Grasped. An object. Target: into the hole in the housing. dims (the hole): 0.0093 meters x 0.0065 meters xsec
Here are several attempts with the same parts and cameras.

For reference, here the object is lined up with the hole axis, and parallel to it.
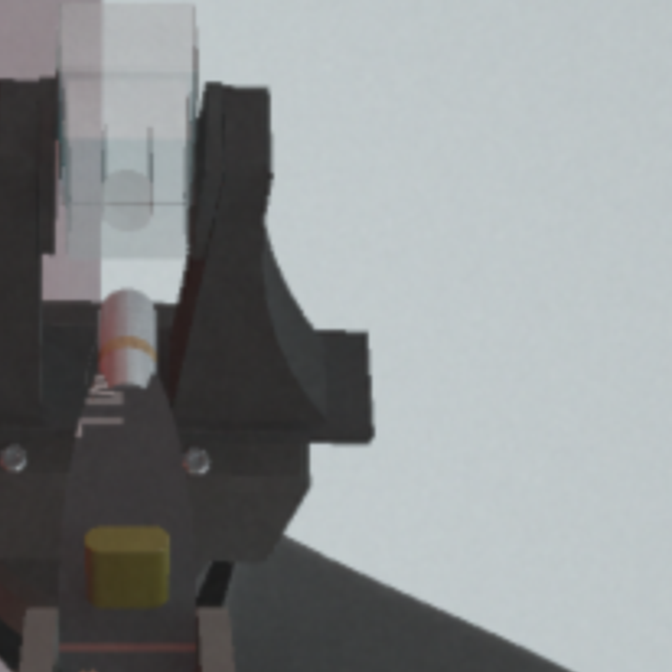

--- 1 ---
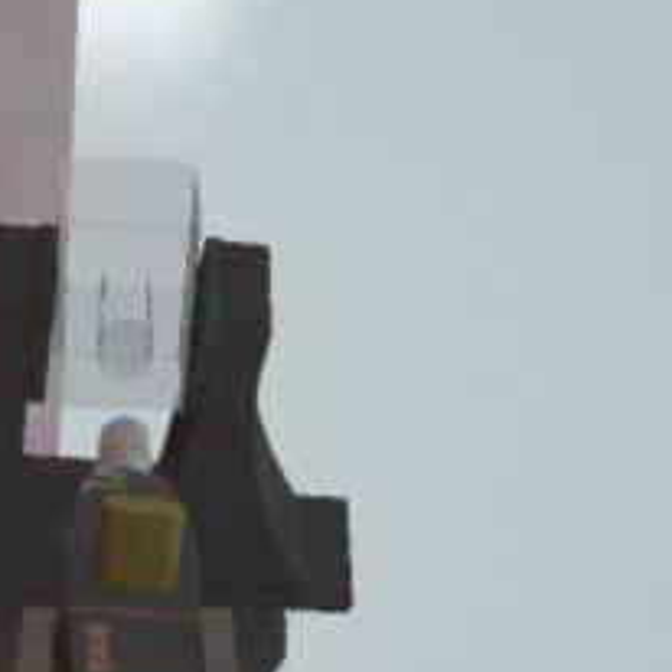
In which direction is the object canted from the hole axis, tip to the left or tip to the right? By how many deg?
0°
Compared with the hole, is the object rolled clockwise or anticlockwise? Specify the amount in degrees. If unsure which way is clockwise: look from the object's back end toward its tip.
clockwise, 3°
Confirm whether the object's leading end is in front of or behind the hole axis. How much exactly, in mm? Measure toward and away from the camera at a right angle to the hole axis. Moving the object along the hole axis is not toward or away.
behind, 7.0 mm
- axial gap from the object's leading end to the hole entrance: 10.8 mm

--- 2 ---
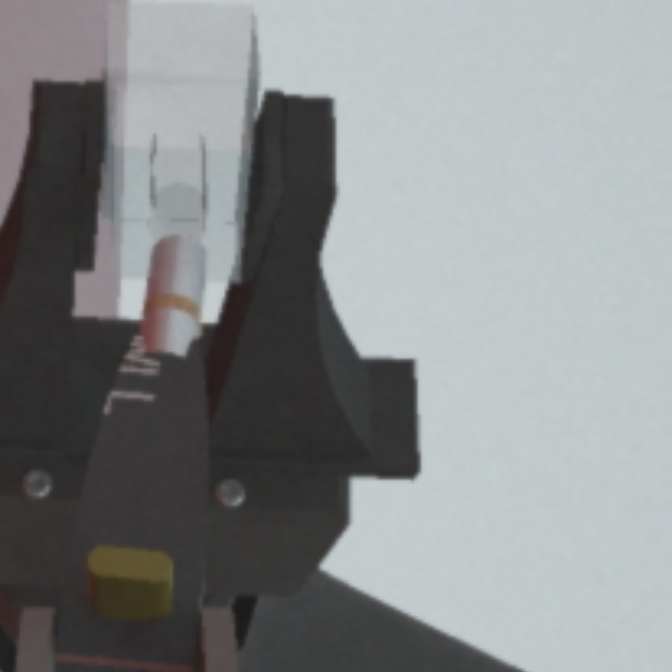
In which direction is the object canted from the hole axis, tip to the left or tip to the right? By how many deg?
right, 6°
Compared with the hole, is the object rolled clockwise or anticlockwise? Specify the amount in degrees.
anticlockwise, 1°
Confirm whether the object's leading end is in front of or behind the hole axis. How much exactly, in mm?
in front, 1.7 mm
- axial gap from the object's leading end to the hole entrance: 10.8 mm

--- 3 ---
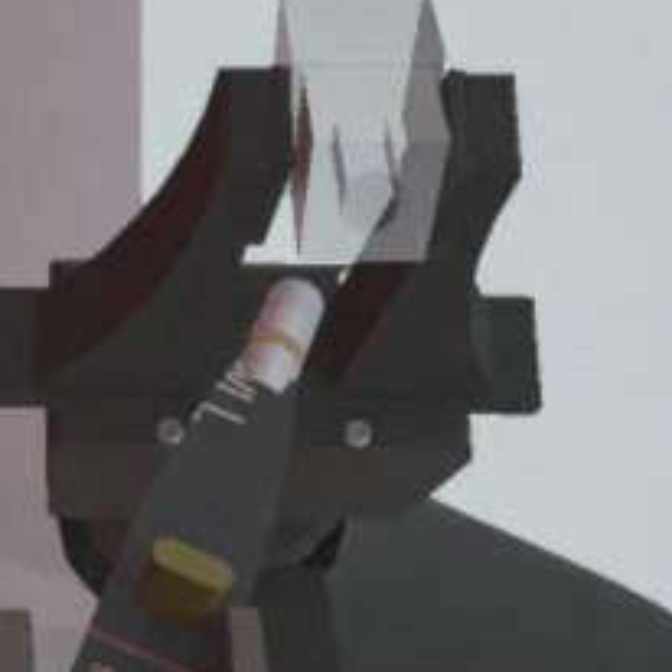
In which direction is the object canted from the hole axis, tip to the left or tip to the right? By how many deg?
right, 20°
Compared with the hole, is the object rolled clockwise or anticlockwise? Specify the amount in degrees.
clockwise, 13°
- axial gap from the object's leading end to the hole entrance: 17.2 mm

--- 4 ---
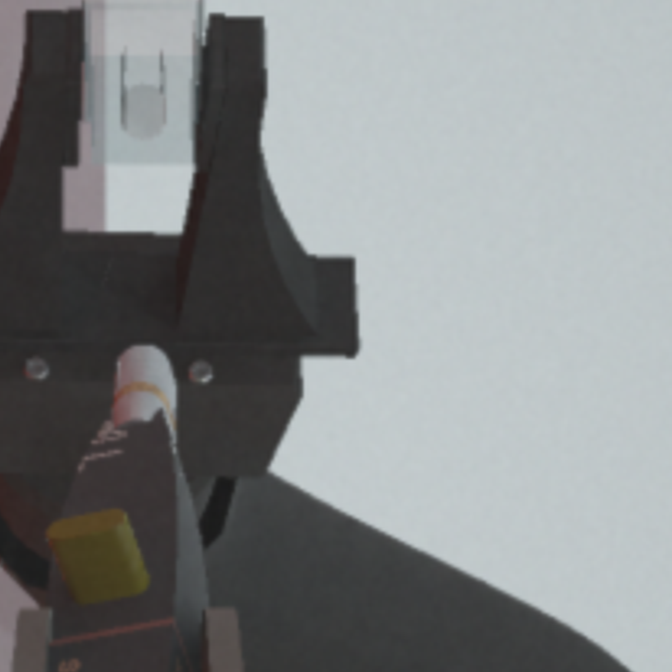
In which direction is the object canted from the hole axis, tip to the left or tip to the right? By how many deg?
right, 2°
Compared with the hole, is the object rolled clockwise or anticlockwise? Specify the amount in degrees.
anticlockwise, 16°
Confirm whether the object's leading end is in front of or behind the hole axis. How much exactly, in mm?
behind, 0.2 mm
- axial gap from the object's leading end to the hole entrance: 57.6 mm

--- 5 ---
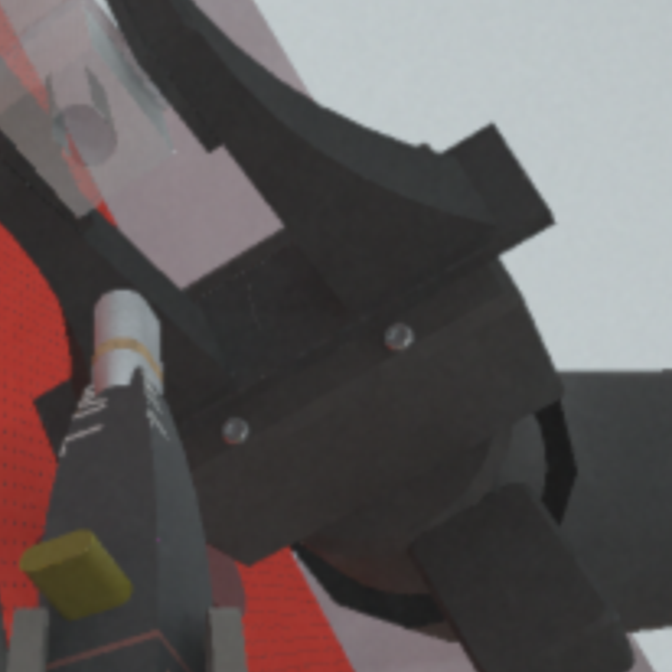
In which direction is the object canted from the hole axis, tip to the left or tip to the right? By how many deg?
right, 7°
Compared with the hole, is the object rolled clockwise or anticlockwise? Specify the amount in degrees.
clockwise, 8°
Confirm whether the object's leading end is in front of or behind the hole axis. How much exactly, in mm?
behind, 8.1 mm
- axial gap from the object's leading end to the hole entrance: 29.4 mm

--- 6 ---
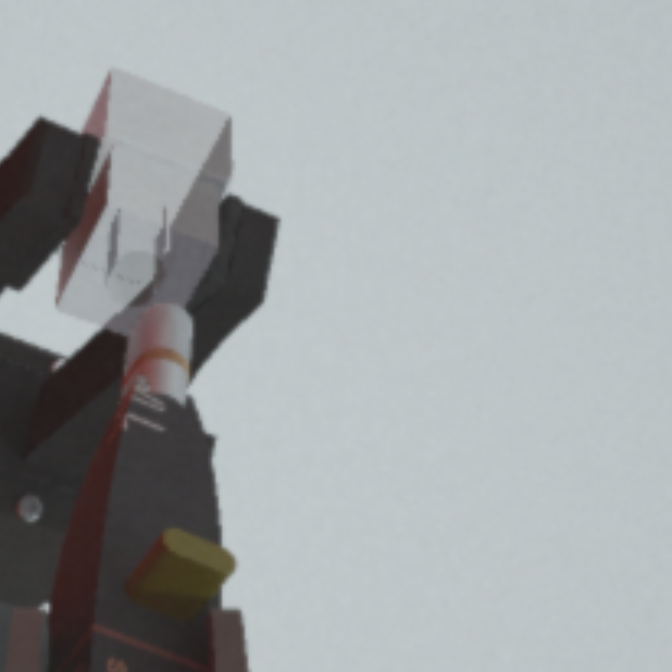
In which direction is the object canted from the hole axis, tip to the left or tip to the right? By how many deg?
right, 3°
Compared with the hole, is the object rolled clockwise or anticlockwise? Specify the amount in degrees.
clockwise, 3°
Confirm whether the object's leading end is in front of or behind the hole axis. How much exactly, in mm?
in front, 8.5 mm
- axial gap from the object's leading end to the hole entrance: 20.9 mm

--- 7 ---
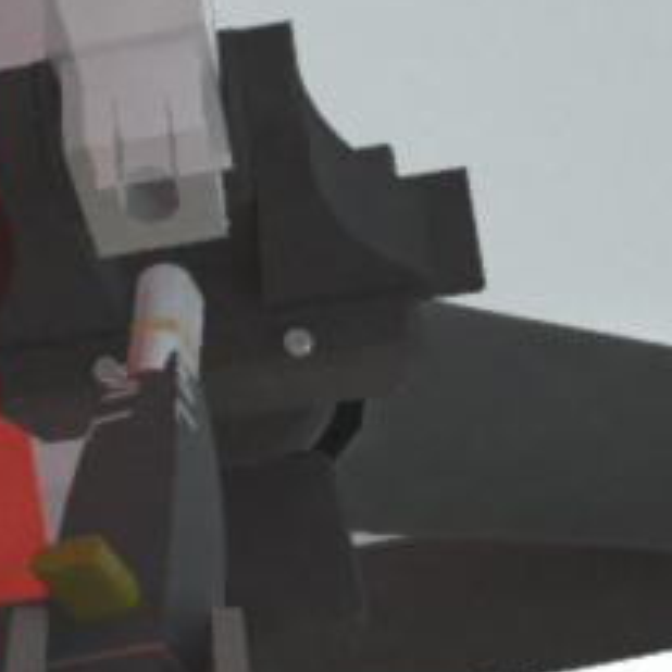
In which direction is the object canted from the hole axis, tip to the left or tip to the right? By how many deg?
right, 8°
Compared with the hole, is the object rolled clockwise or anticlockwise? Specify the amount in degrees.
anticlockwise, 15°
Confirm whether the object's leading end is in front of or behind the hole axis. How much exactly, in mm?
behind, 4.2 mm
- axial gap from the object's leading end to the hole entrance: 10.6 mm
